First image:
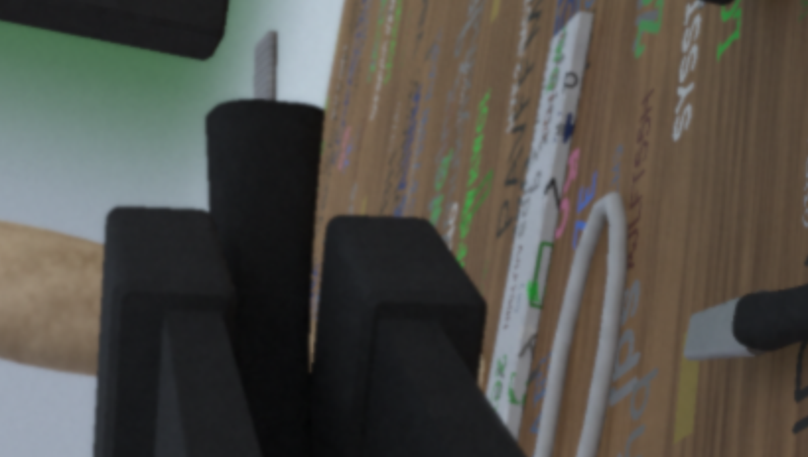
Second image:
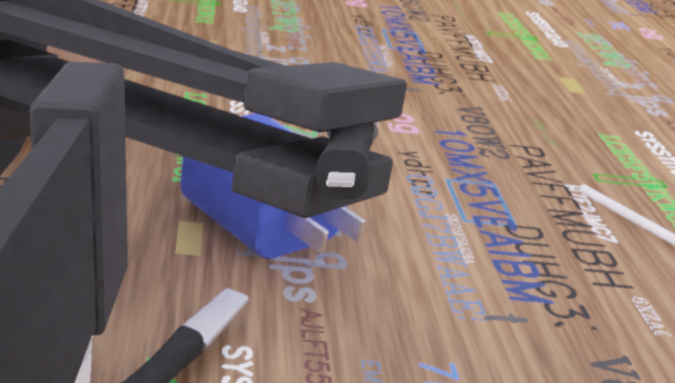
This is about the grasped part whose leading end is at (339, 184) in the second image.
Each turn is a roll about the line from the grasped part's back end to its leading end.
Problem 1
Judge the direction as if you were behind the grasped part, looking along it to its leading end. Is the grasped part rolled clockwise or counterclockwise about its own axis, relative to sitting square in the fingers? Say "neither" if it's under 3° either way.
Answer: clockwise

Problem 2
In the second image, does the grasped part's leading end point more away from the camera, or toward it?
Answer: toward

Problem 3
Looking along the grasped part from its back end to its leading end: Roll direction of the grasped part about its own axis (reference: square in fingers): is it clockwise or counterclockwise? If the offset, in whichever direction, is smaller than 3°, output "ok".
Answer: clockwise
